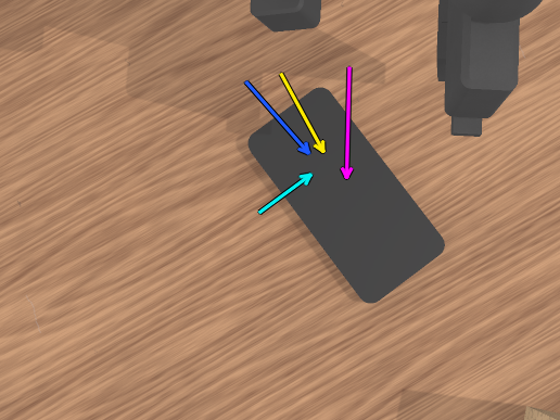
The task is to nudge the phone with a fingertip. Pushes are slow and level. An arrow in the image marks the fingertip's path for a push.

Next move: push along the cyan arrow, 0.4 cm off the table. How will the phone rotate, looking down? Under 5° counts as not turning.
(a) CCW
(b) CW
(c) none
b
